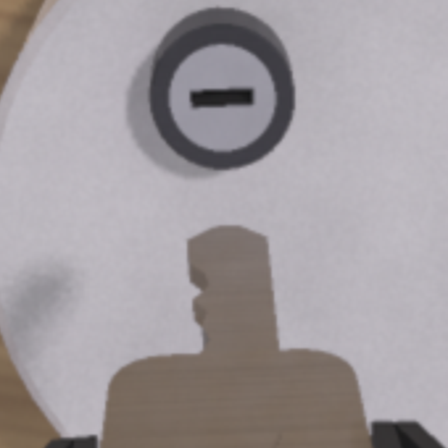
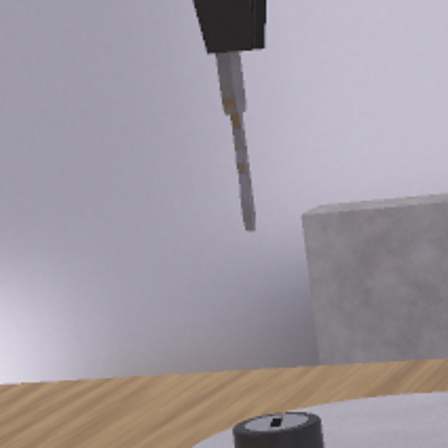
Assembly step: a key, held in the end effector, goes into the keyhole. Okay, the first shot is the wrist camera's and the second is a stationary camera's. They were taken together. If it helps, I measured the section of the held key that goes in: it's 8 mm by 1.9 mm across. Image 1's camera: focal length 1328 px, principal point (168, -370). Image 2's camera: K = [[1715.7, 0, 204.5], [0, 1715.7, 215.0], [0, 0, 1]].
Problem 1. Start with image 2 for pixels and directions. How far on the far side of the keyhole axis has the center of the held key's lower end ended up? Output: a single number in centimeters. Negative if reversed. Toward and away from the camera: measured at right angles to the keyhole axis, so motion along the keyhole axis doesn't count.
-0.01
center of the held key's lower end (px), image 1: (226, 235)
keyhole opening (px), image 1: (222, 97)
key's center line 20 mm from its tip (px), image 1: (230, 335)
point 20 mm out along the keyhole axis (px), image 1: (224, 153)
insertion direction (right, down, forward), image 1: [0.03, 0.02, 1.00]
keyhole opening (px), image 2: (276, 422)
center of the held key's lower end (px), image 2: (251, 230)
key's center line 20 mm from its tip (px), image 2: (239, 138)
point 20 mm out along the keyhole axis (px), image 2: (264, 332)
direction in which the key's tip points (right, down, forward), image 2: [0.13, 0.99, 0.10]
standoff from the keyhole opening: 4.24 cm
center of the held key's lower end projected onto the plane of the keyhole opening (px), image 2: (275, 422)
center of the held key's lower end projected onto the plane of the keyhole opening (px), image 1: (221, 96)
